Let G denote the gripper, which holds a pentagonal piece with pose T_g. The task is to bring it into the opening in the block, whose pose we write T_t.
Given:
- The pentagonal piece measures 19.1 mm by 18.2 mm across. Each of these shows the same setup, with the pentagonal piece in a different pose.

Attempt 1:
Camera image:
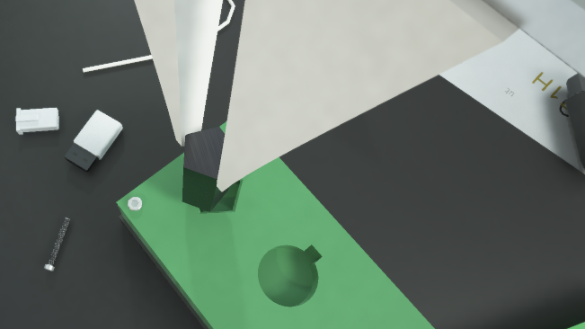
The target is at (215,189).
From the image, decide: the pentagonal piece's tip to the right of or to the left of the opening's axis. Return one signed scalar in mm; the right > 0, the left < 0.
-4.9

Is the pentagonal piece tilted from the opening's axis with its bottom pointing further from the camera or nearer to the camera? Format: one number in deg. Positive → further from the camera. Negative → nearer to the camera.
-3

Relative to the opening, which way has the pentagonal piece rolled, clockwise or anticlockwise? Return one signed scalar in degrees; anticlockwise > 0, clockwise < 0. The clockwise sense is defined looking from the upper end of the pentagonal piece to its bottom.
-24

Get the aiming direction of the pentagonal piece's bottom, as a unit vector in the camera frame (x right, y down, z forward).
[-0.01, 0.36, 0.93]

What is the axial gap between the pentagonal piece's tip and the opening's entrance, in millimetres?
5.3 mm

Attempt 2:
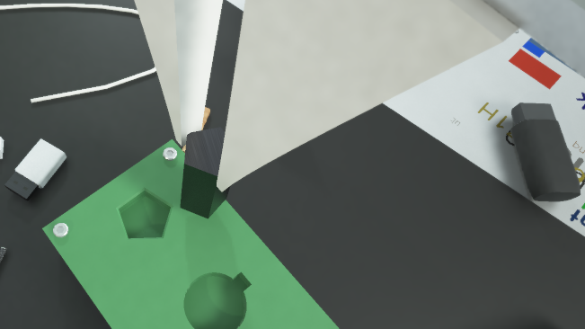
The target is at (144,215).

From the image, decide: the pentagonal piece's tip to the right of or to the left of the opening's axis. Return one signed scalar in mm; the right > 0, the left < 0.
22.8

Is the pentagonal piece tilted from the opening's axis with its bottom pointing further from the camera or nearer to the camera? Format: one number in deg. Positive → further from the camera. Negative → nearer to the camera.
-4

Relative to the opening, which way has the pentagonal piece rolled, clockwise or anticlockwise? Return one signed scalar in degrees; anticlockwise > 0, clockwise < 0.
-25

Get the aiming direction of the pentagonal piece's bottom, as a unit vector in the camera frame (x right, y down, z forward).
[-0.04, 0.46, 0.89]

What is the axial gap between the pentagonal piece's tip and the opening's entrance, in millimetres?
6.7 mm

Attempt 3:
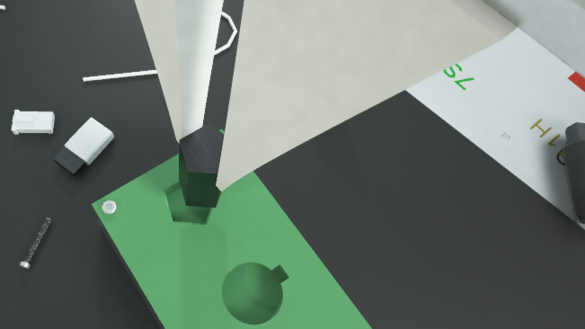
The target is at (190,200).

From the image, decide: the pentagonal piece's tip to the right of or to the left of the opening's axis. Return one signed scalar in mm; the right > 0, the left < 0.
4.2

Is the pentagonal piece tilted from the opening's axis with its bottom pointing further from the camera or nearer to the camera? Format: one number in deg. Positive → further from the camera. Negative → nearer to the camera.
0

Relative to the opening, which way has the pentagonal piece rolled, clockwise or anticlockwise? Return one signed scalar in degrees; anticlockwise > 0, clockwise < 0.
0

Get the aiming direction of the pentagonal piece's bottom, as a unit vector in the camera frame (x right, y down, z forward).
[-0.01, 0.36, 0.93]

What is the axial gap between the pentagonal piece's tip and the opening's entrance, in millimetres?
9.0 mm

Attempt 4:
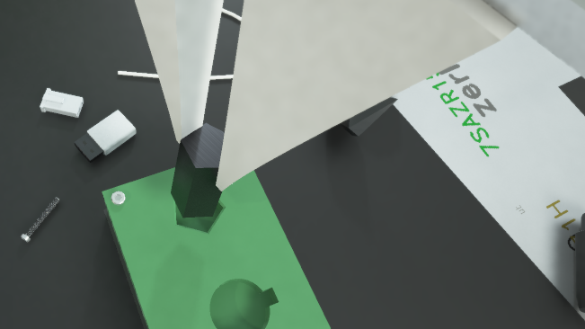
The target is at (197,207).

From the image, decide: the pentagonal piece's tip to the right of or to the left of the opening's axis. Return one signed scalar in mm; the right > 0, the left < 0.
-1.8

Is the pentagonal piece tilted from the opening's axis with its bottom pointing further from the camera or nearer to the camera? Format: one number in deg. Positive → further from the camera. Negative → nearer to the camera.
-10

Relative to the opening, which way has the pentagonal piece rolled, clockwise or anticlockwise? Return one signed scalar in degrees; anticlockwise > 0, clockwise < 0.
20

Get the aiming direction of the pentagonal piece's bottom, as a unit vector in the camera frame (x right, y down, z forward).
[-0.11, 0.52, 0.85]

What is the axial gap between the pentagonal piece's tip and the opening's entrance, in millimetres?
13.3 mm

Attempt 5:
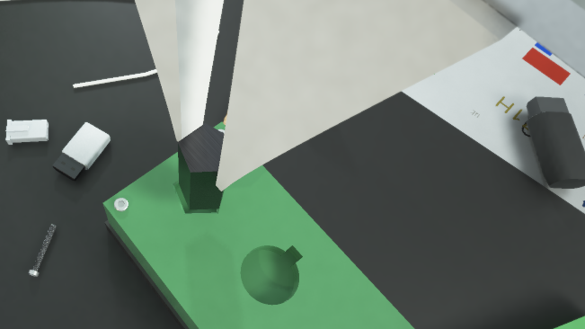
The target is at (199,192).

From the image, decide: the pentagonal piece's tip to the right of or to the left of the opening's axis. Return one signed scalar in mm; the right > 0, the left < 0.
1.2

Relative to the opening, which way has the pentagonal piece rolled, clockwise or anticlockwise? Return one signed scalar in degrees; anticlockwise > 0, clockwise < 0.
0

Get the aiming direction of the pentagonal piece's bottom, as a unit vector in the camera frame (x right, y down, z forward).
[0.01, 0.40, 0.91]

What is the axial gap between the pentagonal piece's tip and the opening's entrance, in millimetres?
11.6 mm

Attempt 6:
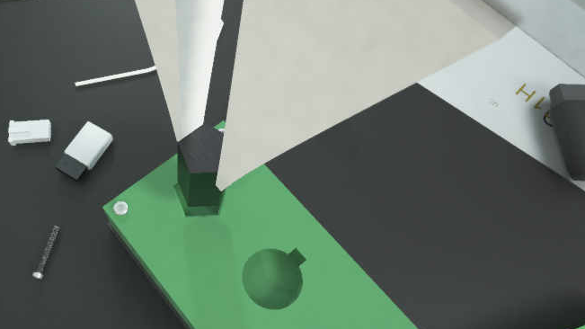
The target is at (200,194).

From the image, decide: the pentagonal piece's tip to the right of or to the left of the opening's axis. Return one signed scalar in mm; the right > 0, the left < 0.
0.0

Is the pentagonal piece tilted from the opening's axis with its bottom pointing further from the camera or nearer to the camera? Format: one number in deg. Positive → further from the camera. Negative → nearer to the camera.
0

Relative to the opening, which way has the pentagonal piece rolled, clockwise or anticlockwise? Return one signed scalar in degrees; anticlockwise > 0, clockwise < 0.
0

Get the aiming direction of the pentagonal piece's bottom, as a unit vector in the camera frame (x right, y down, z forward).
[-0.01, 0.36, 0.93]

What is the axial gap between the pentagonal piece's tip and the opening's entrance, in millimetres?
8.5 mm
